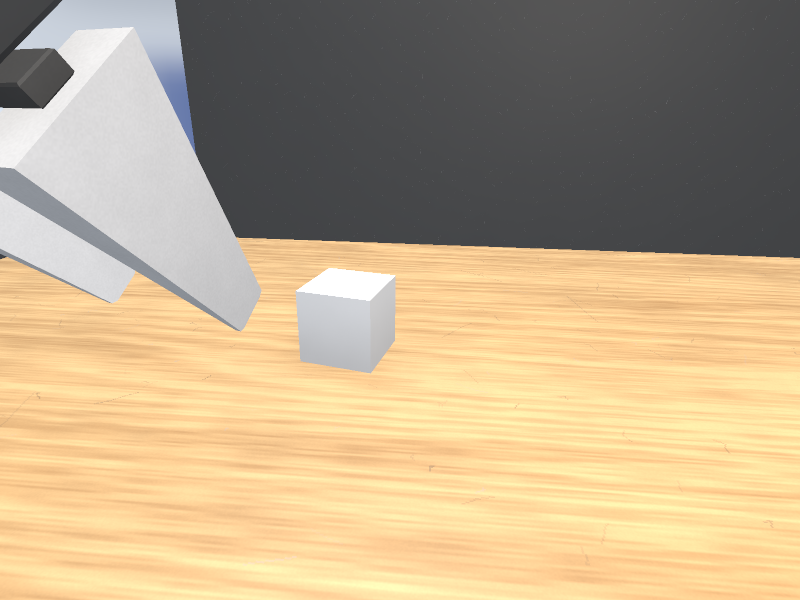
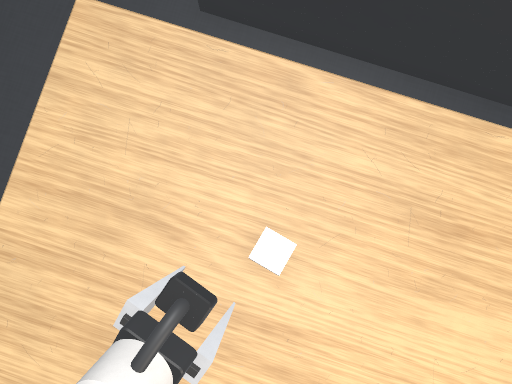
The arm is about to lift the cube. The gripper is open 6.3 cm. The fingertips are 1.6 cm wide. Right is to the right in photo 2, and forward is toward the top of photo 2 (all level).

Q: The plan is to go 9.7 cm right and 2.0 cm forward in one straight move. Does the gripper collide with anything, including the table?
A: No.
